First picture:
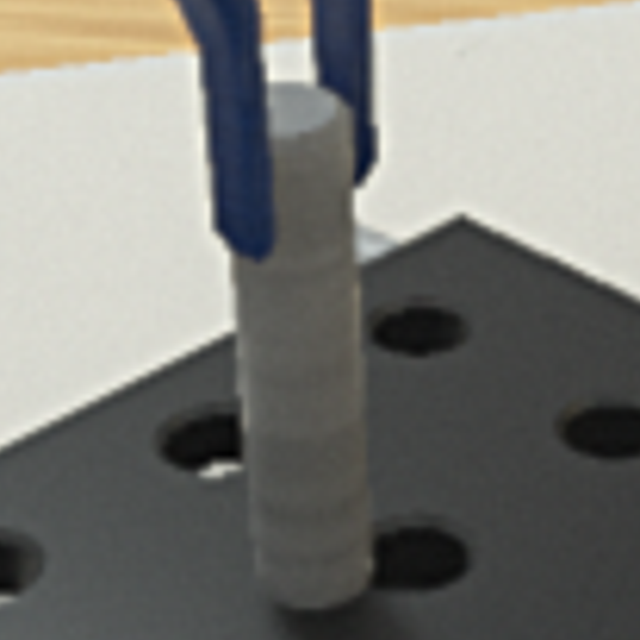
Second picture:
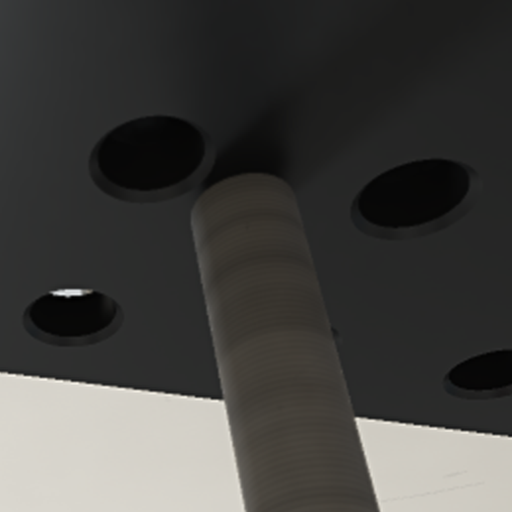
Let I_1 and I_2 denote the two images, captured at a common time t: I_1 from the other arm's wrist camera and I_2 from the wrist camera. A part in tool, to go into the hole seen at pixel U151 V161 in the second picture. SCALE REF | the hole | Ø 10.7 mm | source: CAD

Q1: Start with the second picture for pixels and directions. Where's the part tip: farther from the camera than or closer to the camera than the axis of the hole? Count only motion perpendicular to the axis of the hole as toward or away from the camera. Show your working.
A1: The second picture: tip at (240, 203), hole at (151, 161)
The first picture: tip at (314, 578), hole at (413, 552)
Let g be the gap along the axis, d the offset away from the second picture's camera, and s the offset to the right in the second picture
s ≈ 8.2 mm
In the second picture it looks 5.4 mm out along the axis: 0.73 g + 0.68 d - 0.04 s = 5.4
In the first picture it looks -9.1 mm across the axis (right is positive): -0.92 d - 0.38 s = -9.1
Solving: g = 1.8 mm, d = 6.5 mm
Answer: farther

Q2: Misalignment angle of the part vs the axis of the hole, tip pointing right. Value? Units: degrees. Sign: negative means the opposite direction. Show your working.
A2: Tip at (240, 203)
30 mm back along its center line: (297, 452)
If it were straight, that would be at (276, 463)
The difference has a component of 21.2 px right
At about 12.08 px/mm, that's 21.2 / 12.08 = 1.8 mm
Its back end leans asin(1.8 / 30) = 3° that way, so its tip points left
Answer: -3

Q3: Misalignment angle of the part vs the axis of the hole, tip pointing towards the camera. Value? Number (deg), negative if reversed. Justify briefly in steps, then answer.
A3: Tip at (240, 203)
30 mm back along its center line: (297, 452)
If it were straight, that would be at (276, 463)
The difference has a component of 7.8 px closer to the camera
At about 5.13 px/mm, that's 7.8 / 5.13 = 1.5 mm
Its back end leans asin(1.5 / 30) = 3° that way, so its tip points farther from the camera
Answer: -3

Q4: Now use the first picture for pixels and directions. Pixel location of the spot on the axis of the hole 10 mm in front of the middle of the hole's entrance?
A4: (408, 465)

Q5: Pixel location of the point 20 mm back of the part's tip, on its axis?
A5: (303, 405)

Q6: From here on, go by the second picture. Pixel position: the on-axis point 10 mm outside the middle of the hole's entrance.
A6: (157, 239)

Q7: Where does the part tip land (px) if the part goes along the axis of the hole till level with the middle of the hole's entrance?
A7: (238, 190)

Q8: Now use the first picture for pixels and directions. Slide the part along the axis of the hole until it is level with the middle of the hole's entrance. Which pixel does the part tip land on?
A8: (316, 593)
